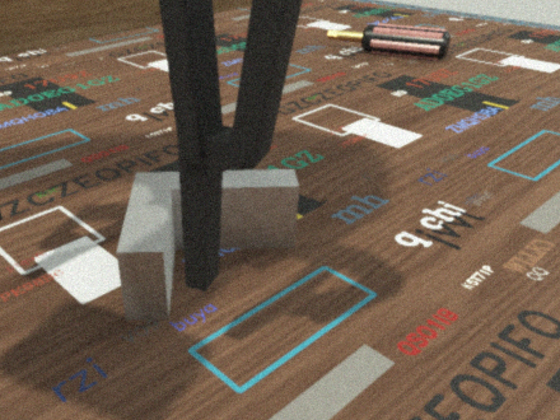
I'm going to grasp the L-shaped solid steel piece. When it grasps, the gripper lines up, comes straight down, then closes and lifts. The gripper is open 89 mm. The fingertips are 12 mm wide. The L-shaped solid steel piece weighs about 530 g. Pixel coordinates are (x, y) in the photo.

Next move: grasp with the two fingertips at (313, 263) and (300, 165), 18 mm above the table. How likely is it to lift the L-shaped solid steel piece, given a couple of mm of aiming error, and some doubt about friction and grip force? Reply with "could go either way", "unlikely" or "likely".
could go either way
